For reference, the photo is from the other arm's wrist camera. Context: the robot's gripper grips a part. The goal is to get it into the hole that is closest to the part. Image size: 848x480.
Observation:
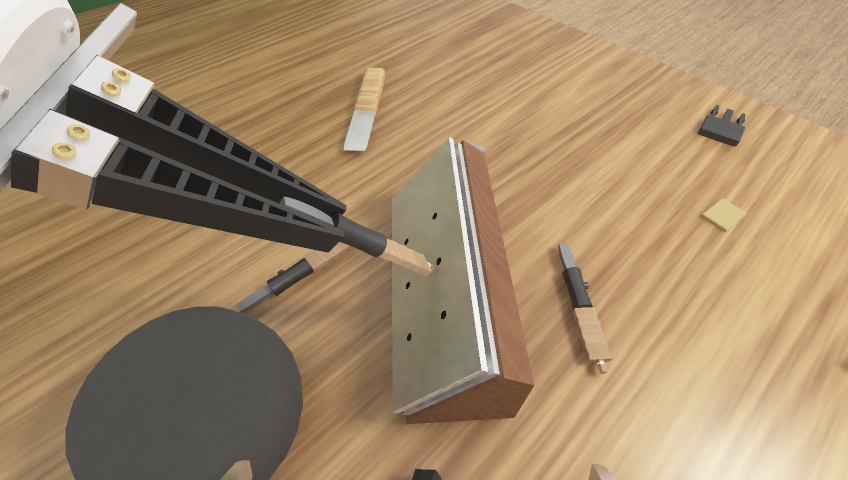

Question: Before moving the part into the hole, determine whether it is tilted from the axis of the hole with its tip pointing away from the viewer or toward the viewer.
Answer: away
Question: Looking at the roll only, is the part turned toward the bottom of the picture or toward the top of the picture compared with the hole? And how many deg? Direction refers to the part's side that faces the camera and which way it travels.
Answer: Can't tell exactly from this view: probably between 38° up and 15° down. A closer look or another angle would help.
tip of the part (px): (432, 268)
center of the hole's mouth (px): (438, 261)
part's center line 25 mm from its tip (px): (398, 254)
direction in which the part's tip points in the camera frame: [0.66, 0.32, 0.68]
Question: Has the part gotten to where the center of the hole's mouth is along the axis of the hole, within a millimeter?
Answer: yes
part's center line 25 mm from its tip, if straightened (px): (392, 253)
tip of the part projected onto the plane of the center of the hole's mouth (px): (433, 269)
